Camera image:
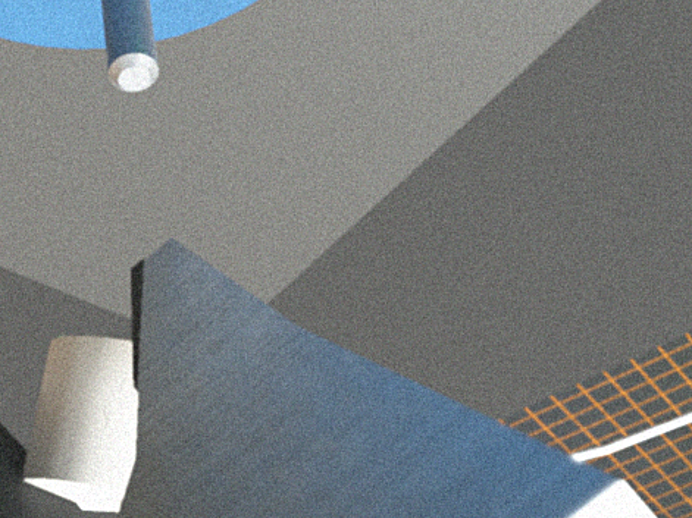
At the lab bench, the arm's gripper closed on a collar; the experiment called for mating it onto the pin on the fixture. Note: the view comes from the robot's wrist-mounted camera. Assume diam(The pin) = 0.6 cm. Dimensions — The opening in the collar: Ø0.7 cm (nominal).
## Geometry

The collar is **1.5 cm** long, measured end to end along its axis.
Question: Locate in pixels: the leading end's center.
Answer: (140, 358)
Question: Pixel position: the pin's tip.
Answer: (134, 79)
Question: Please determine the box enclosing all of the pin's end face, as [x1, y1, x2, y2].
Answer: [118, 67, 149, 90]
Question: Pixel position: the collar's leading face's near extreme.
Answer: (123, 336)
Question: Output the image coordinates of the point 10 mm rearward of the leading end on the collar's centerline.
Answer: (121, 455)
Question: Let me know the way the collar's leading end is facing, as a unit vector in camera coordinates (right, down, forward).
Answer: [0.20, -0.96, 0.18]
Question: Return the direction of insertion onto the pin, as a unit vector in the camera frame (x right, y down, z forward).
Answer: [-0.05, -0.77, 0.63]
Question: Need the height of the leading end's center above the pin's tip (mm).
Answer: 45.8 mm
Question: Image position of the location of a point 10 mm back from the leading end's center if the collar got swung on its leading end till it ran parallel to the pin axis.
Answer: (148, 438)
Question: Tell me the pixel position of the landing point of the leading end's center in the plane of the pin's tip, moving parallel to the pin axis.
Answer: (110, 57)
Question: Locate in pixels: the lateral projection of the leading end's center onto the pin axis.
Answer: (167, 379)
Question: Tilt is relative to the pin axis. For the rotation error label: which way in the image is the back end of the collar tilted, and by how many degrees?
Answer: Left, 17°
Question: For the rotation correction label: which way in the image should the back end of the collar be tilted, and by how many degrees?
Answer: Right, 17°
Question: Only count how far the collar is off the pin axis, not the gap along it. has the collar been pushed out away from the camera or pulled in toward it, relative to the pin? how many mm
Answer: pulled in toward the camera, 3.8 mm
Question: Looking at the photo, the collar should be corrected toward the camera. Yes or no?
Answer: No
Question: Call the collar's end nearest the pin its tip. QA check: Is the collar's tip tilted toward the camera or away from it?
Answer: The tip is tilted 27° toward the camera.
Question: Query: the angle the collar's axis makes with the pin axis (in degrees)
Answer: 32°
